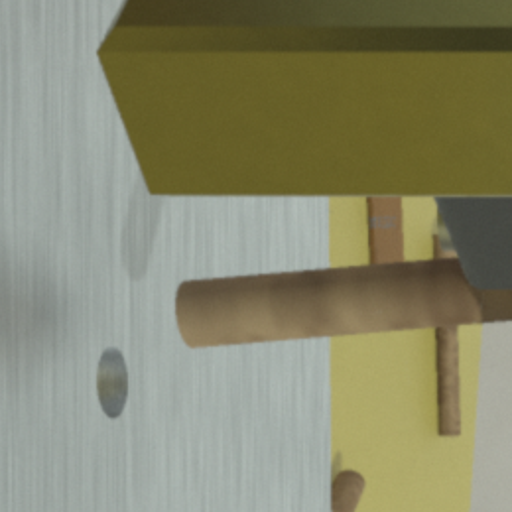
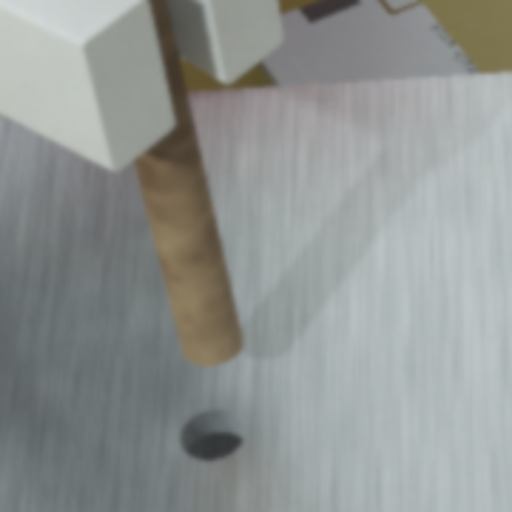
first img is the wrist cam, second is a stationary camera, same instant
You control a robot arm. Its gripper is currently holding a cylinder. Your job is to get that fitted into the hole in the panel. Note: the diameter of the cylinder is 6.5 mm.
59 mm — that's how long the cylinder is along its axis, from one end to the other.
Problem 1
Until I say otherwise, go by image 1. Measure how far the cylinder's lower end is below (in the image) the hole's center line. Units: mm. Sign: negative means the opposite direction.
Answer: -6

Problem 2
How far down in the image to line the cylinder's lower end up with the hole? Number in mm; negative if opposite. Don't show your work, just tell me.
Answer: 6

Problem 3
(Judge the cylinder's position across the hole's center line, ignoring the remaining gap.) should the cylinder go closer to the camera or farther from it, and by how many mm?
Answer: closer to the camera, 1 mm

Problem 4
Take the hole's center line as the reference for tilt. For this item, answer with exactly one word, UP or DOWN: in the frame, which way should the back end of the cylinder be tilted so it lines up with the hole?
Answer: DOWN

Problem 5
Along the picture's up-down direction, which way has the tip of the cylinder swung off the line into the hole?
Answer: Downward
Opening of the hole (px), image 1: (112, 382)
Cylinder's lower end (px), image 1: (189, 314)
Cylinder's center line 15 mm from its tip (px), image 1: (344, 301)
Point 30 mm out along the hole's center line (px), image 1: (427, 378)
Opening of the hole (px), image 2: (212, 434)
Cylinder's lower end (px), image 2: (212, 344)
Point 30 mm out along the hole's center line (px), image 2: (163, 235)
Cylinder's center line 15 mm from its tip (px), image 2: (186, 237)
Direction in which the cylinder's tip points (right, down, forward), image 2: [0.06, 0.67, 0.74]
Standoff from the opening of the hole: 7 mm
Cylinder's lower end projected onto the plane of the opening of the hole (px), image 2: (223, 387)
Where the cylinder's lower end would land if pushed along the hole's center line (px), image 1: (116, 315)
